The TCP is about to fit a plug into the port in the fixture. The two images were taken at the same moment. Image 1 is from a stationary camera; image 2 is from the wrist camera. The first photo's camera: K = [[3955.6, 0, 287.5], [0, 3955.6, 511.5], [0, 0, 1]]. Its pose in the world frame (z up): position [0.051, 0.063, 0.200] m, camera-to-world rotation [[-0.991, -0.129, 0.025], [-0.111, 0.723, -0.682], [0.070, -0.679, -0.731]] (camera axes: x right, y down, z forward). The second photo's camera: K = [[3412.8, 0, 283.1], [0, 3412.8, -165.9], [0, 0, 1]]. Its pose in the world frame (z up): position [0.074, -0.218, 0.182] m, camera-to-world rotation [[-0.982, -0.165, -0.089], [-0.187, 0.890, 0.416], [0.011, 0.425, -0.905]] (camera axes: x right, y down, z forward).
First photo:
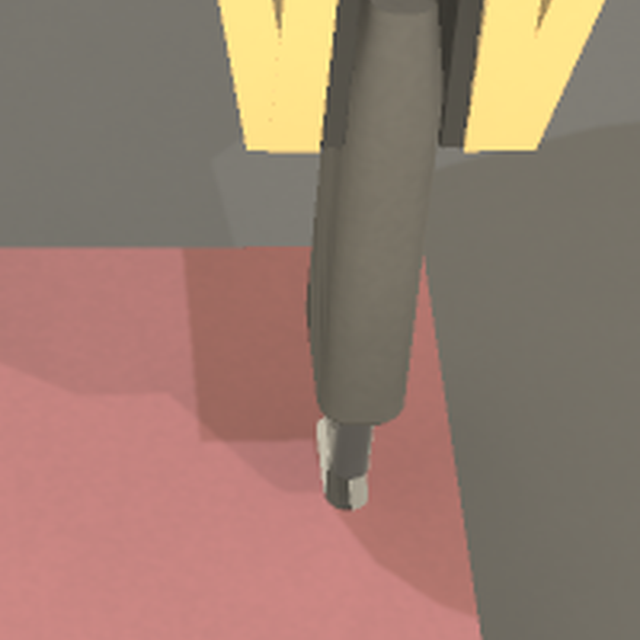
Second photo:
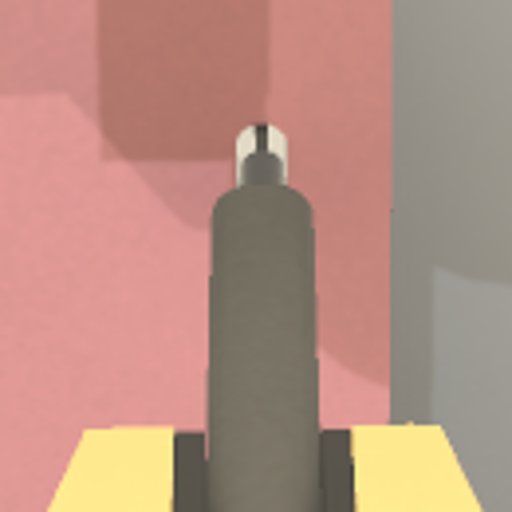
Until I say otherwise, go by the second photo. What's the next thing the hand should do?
It's lined up and straight, so guide it straight in.

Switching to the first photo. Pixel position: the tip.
[345, 435]

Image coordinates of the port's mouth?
[342, 461]

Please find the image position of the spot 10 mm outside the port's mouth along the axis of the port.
[354, 354]

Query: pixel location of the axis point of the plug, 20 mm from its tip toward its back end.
[370, 211]

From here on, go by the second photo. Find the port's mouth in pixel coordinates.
[262, 189]

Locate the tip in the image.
[262, 210]

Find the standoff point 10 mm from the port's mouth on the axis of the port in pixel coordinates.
[262, 283]

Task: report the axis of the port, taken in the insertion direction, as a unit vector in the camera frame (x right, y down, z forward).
[-0.01, -0.42, 0.91]

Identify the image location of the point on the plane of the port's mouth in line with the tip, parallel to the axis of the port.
[262, 188]

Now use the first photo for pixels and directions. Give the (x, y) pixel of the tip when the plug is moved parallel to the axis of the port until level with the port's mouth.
[342, 461]
